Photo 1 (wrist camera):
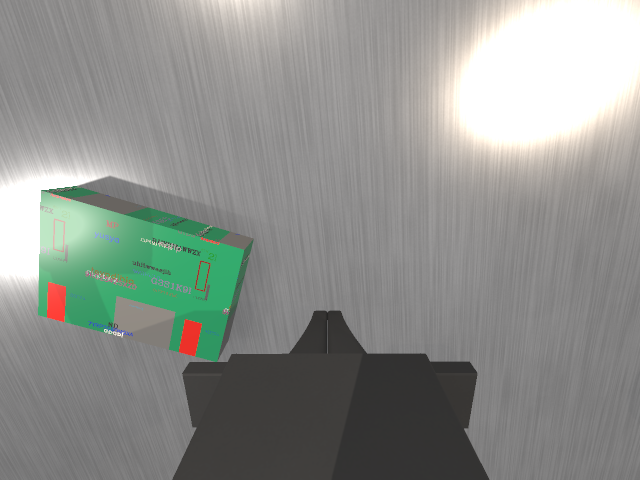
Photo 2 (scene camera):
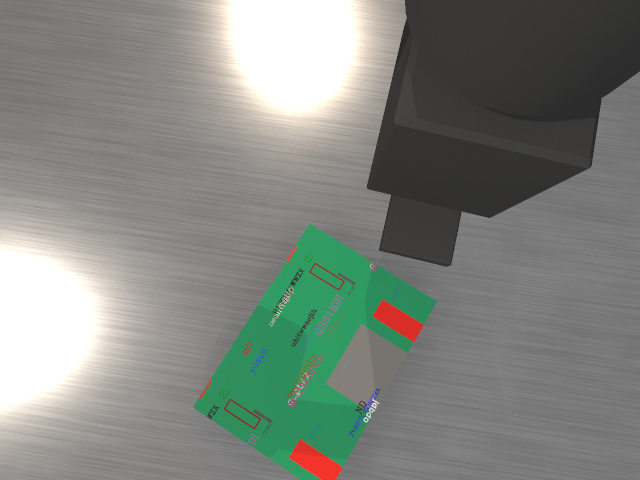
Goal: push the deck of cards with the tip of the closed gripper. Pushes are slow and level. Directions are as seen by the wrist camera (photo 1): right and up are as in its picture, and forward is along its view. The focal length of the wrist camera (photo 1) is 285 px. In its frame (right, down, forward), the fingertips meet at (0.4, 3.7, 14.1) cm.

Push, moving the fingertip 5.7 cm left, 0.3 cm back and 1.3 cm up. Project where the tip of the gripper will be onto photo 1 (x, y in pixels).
(210, 288)

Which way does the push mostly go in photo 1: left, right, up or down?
left

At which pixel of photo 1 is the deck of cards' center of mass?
(148, 276)

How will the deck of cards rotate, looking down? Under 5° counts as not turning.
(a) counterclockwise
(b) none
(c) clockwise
b

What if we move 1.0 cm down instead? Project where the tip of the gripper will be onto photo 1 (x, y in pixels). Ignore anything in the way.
(327, 335)

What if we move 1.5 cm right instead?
(357, 314)

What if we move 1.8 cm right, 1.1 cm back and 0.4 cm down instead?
(367, 329)

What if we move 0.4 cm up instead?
(327, 305)

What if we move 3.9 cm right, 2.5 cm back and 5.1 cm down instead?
(425, 455)
